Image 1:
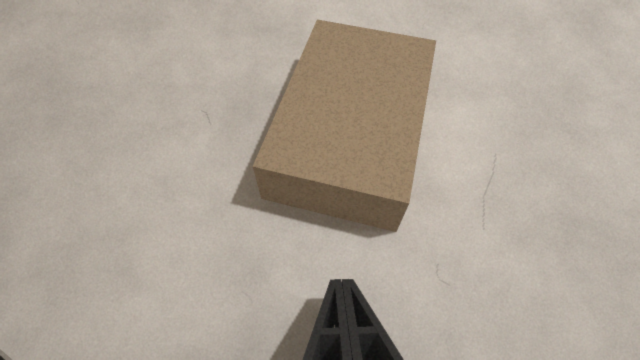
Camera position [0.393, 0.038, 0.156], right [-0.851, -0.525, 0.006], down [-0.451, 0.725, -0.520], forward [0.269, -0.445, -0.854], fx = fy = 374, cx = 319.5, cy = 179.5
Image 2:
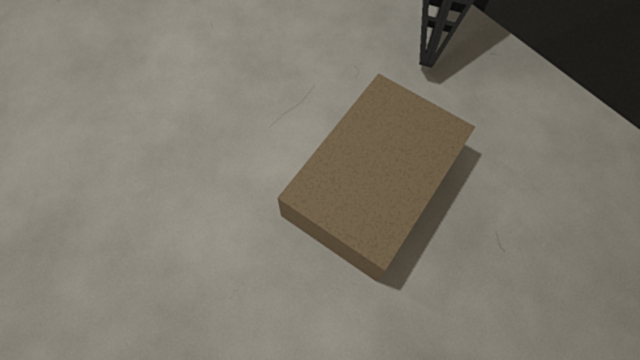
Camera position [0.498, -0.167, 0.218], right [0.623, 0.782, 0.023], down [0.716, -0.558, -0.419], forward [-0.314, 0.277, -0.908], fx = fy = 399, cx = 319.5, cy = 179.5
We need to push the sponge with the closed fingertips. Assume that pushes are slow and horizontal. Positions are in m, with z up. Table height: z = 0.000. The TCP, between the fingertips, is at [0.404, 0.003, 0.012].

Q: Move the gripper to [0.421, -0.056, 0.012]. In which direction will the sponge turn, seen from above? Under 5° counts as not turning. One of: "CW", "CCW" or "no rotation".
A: CCW

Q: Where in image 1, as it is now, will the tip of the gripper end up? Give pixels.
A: [373, 167]

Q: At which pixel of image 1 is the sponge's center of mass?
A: [353, 115]

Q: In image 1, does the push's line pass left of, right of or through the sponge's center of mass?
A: Right of it

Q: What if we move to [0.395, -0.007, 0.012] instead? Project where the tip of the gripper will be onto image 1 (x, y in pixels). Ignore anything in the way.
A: [375, 287]

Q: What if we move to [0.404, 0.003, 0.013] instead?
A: [341, 296]

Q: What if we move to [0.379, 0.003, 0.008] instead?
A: [399, 336]
